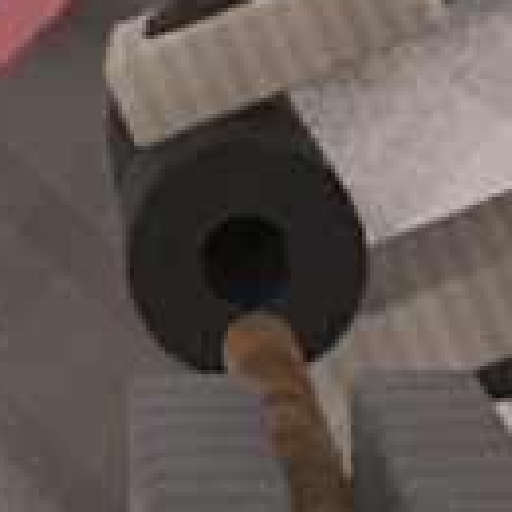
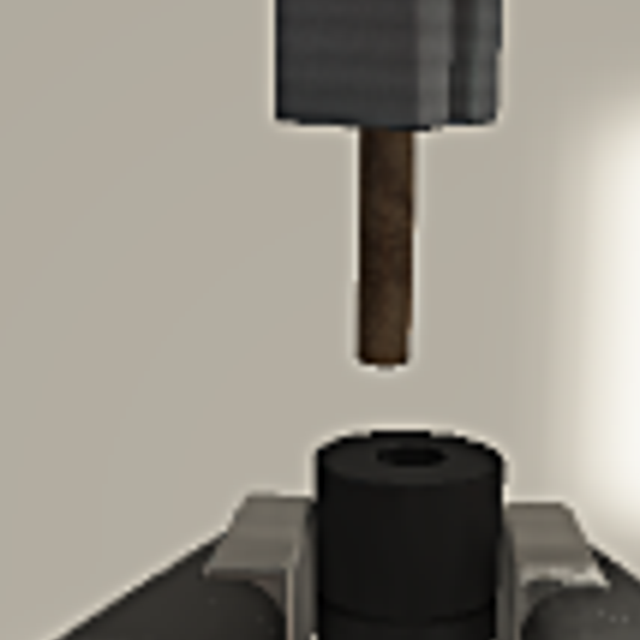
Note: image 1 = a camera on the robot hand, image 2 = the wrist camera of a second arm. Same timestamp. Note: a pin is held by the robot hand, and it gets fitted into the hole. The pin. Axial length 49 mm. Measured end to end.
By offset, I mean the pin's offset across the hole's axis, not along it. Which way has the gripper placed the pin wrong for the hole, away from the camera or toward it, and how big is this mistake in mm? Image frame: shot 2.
Away from the camera, 1.6 mm.
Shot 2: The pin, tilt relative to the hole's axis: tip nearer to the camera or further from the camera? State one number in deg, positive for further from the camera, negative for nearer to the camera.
0.0
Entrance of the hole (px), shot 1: [247, 262]
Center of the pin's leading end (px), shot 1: [259, 348]
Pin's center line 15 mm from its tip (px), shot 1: [285, 430]
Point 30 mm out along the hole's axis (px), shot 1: [299, 412]
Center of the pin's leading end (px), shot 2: [383, 361]
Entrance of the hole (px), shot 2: [409, 455]
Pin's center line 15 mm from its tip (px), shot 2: [386, 216]
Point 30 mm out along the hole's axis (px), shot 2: [418, 165]
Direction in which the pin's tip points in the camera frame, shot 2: [-0.04, 0.94, 0.35]
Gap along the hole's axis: 9.8 mm
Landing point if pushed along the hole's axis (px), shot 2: [381, 450]
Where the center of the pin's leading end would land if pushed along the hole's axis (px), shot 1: [245, 303]
